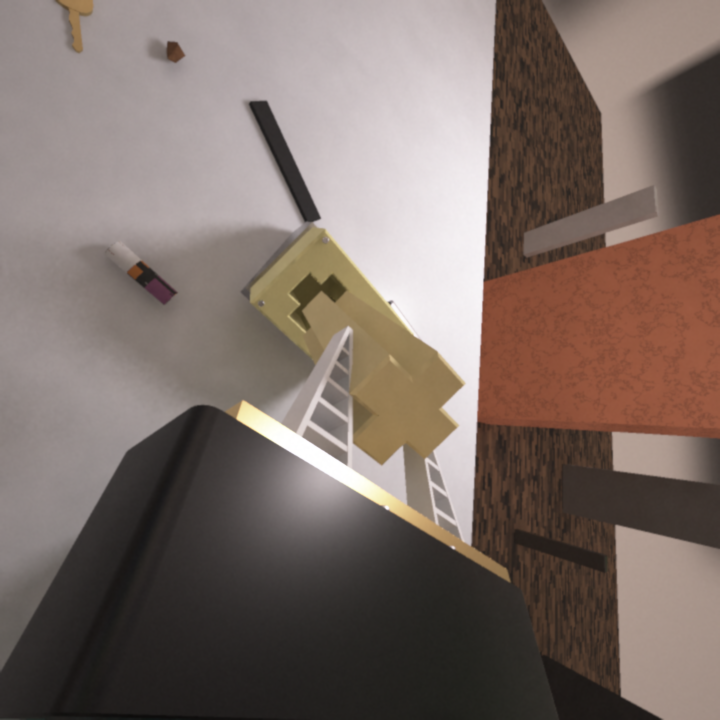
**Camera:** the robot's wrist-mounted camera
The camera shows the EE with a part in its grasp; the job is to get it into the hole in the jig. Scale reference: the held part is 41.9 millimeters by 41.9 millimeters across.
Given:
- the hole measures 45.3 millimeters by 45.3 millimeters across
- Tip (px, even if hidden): [333, 322]
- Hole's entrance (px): [320, 305]
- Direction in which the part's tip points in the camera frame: [-0.27, -0.34, 0.90]
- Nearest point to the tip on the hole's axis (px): [330, 317]
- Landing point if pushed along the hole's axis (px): [323, 309]
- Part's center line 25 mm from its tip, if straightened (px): [342, 332]
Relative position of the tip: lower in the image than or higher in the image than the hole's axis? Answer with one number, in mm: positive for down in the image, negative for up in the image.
3.5
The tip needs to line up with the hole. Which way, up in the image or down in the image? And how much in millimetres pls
3.5 mm up
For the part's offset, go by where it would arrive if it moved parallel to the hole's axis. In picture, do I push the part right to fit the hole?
No
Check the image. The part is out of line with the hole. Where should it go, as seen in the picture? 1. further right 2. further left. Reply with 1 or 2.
2
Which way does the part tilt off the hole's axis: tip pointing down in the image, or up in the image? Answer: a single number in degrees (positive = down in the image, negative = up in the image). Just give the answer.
1
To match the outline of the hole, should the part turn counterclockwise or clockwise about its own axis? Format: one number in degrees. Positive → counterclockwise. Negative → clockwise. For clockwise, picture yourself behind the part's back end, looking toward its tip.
-1
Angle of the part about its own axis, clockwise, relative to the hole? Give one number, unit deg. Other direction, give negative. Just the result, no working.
-1
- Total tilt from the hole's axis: 1°
